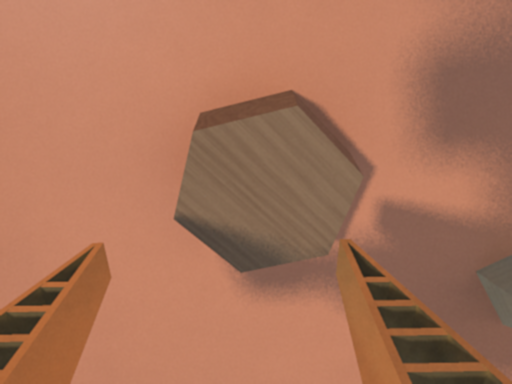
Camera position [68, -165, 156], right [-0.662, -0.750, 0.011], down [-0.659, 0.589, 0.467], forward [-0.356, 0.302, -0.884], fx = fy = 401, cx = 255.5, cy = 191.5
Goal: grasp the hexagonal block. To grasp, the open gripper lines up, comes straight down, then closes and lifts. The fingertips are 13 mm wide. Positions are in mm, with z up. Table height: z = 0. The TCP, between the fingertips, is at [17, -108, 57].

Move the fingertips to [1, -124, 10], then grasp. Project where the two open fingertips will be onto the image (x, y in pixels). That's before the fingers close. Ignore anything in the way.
[198, 192] and [370, 189]

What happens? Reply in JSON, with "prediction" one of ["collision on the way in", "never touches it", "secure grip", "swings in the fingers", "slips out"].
{"prediction": "collision on the way in"}

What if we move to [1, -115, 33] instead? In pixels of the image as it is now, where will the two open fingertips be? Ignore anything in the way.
[173, 236] and [365, 234]

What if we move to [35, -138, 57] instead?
[123, 159] and [387, 156]

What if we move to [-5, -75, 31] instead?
[118, 298] and [292, 295]

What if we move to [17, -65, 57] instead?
[26, 329] and [235, 326]

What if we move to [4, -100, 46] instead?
[131, 274] and [334, 271]

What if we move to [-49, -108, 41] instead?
[249, 333] and [426, 331]

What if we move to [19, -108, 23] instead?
[131, 202] and [317, 199]
